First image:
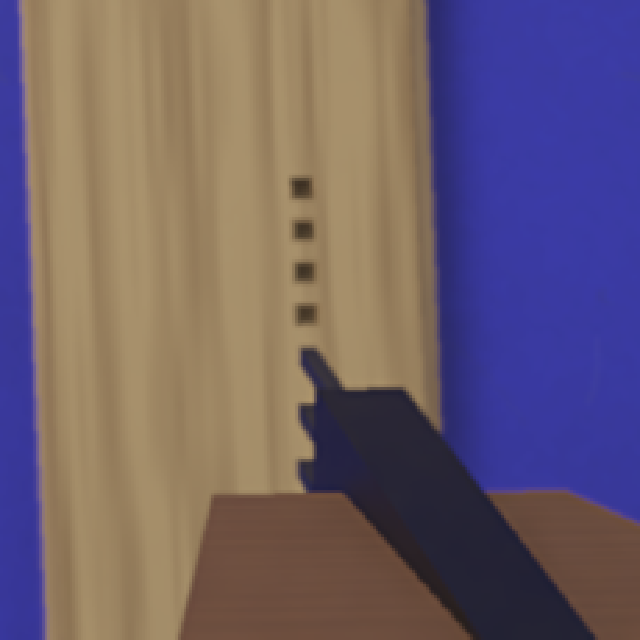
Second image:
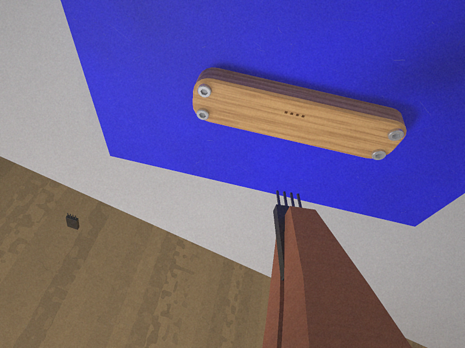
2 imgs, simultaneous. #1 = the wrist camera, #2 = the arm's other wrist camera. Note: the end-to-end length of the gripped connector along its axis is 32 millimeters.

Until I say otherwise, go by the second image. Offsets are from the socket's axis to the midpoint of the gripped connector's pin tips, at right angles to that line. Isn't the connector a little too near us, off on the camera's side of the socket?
No
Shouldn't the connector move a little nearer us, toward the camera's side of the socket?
Yes
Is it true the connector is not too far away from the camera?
No
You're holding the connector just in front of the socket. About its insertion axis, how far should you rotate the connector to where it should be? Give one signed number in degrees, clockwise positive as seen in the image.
-2°
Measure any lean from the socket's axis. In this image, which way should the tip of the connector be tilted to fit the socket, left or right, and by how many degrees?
Right, 10 degrees
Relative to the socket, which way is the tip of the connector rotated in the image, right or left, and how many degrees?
Left, 10 degrees
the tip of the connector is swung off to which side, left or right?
left
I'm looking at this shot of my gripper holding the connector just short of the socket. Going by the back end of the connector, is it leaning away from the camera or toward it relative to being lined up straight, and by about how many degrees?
Toward the camera, 6°
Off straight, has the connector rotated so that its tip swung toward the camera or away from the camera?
Away from the camera
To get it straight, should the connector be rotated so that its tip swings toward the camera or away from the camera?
Toward the camera
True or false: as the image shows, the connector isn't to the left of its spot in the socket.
False
